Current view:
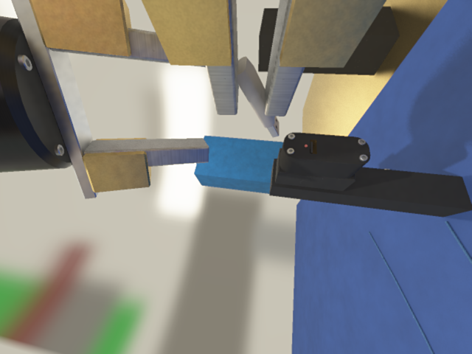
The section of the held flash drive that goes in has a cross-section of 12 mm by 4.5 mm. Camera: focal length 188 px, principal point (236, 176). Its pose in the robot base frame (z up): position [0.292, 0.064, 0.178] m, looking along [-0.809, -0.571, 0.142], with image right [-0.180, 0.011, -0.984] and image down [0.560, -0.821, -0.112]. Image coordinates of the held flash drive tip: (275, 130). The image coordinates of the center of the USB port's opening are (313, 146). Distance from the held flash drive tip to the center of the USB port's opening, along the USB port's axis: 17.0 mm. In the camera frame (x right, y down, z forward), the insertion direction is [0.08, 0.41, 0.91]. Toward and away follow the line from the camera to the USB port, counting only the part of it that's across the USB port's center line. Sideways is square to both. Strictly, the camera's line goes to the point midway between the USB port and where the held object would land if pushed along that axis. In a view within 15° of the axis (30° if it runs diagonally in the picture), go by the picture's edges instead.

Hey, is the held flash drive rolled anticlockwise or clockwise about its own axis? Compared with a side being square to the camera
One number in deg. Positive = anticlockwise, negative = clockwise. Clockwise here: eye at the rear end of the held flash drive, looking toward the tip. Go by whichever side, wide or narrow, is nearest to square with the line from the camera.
-22
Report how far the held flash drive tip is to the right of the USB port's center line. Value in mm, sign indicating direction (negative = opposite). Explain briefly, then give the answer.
Tip at (275, 130), USB port at (313, 146)
Gap along the axis ≈ 17.0 mm
Pushed straight in, it lands at (273, 144)
Its miss has a component of 38.5 px to the left
Scale that way ≈ 1.36 px/mm
Offset = 38.5 / 1.36 = 28.3 mm
So: -28.3
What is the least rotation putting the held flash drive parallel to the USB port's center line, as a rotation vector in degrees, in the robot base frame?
[-22, 13, -1]
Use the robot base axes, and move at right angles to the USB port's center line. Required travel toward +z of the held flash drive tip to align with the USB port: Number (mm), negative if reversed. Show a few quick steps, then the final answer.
Move to the right ≈ 28.2 mm, along [0.19, -0.12, -0.97]
Move further from the camera ≈ 7.5 mm, along [-0.83, 0.51, -0.23]
z: 28.2 × -0.97 + 7.5 × -0.23 = -29.1 mm
So: -29.1
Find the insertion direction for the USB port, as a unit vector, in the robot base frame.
[-0.52, -0.85, 0.00]
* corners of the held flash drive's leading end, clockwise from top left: (273, 124), (279, 122), (279, 136), (272, 137)
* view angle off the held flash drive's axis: 44 degrees
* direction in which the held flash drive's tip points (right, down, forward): [0.50, 0.43, 0.75]
